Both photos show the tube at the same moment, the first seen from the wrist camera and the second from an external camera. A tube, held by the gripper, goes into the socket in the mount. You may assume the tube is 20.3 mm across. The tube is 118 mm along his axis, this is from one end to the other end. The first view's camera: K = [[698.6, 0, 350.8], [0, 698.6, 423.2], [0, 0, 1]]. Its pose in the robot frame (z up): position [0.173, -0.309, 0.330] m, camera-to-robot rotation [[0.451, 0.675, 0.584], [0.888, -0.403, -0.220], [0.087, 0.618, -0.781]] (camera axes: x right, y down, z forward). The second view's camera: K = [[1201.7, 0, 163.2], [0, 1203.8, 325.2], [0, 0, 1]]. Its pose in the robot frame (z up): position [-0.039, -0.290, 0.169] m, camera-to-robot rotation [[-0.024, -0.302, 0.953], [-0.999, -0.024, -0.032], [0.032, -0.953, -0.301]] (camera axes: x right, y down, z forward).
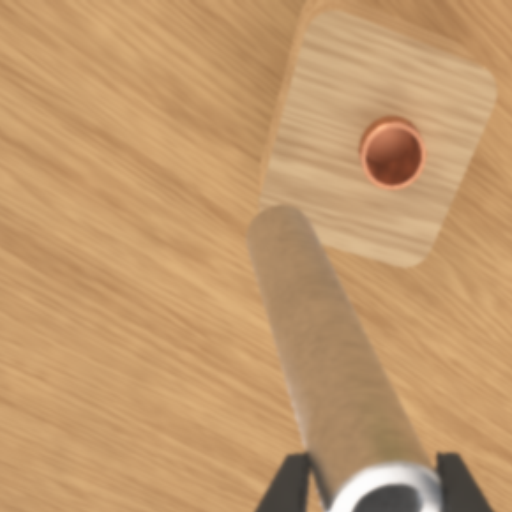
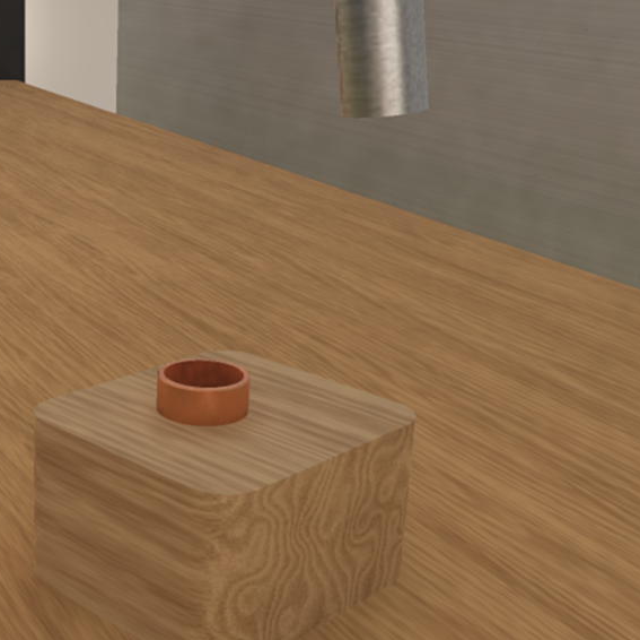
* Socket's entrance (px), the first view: (393, 157)
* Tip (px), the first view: (280, 238)
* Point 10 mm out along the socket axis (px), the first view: (397, 166)
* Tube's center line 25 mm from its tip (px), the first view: (294, 274)
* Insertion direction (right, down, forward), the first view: [-0.09, -0.62, 0.78]
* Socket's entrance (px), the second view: (203, 373)
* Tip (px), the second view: (384, 111)
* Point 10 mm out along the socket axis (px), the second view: (205, 338)
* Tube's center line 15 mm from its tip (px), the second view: (380, 47)
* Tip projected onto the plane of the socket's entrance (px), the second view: (359, 404)
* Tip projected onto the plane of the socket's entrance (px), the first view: (279, 158)
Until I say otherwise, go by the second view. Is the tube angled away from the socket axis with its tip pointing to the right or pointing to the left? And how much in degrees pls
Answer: 8° right
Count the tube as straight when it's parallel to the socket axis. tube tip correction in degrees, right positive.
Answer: -8
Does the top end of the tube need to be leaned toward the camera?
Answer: Yes
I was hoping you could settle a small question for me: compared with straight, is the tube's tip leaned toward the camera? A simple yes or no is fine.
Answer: Yes
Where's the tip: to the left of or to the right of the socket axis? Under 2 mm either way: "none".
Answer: Right
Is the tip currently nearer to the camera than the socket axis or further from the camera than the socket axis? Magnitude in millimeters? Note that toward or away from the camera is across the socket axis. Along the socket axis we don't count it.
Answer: 15.3 mm nearer
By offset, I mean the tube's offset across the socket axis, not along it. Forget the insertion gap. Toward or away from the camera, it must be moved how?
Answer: Away from the camera
